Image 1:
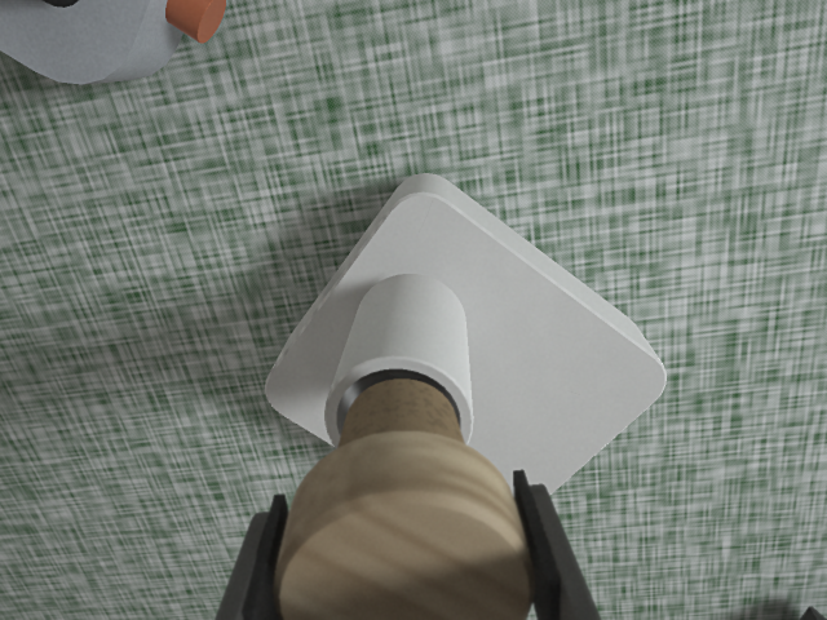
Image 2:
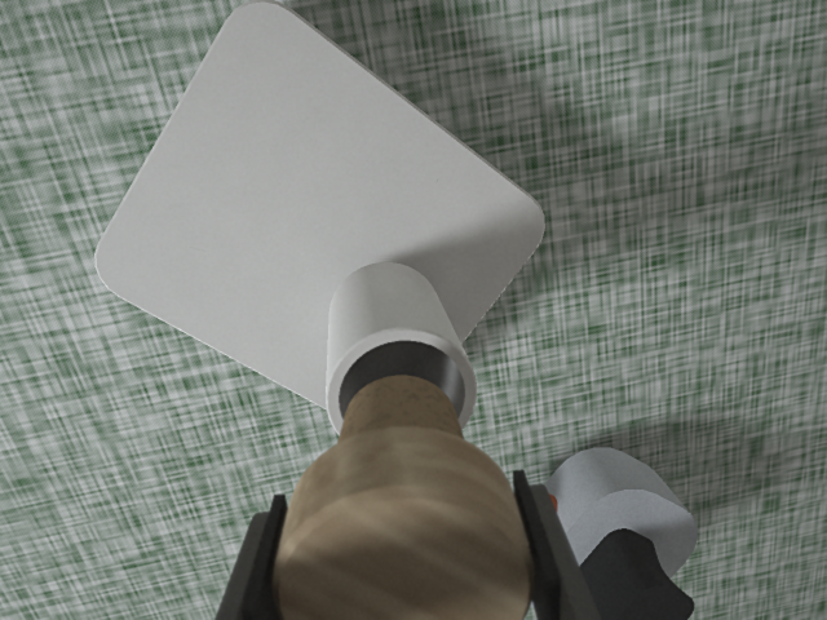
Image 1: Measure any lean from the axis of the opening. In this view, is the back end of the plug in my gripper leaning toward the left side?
No

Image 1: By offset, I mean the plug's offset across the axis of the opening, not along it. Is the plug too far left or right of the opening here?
right

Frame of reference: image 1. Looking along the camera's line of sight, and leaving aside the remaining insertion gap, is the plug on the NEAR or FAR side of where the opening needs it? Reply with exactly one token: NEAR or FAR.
NEAR

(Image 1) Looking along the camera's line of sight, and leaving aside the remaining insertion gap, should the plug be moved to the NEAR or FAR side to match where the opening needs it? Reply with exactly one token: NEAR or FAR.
FAR

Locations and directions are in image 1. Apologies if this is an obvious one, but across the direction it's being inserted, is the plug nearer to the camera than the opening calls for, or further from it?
nearer

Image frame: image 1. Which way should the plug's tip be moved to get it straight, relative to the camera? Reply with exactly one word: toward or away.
toward

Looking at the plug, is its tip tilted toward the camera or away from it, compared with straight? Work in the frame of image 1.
away
